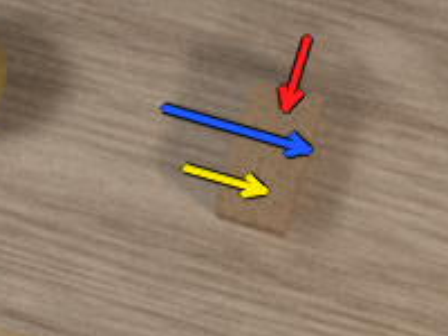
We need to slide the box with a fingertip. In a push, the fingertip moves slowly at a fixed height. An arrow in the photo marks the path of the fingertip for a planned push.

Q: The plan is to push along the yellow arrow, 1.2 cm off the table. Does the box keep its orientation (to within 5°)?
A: No
